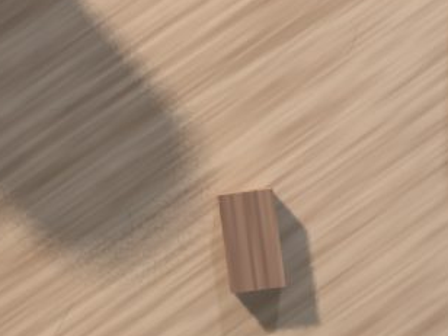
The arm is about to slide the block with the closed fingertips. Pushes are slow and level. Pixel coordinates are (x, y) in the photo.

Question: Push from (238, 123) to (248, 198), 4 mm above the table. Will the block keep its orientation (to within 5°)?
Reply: Yes.

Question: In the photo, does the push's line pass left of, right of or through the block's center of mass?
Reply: Through it

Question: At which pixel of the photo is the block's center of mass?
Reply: (250, 239)

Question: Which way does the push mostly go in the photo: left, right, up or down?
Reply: down
